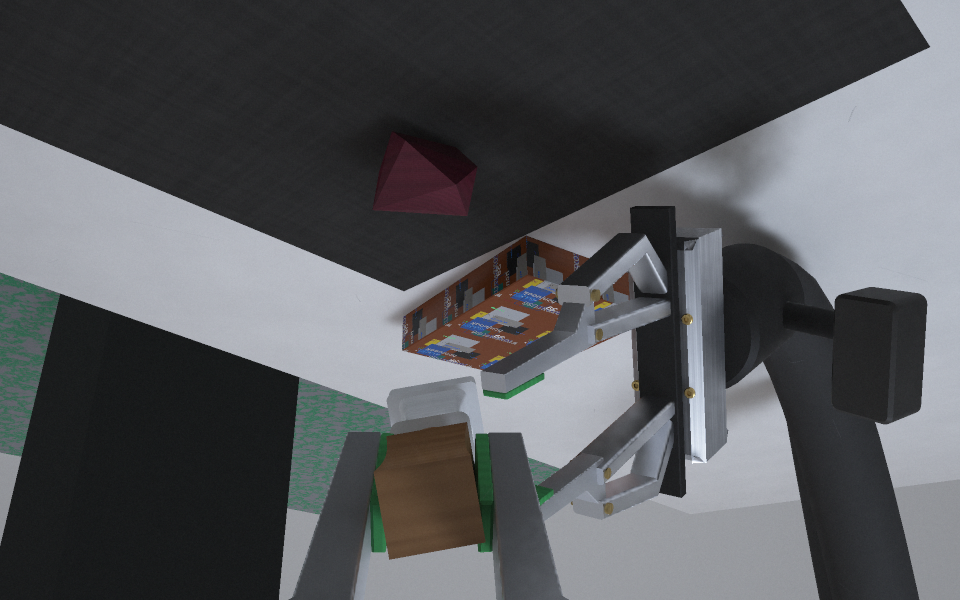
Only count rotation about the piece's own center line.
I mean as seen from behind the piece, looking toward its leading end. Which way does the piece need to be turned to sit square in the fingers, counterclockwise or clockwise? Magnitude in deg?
10 degrees clockwise
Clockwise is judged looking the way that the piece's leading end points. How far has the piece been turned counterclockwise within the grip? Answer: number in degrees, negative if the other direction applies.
10
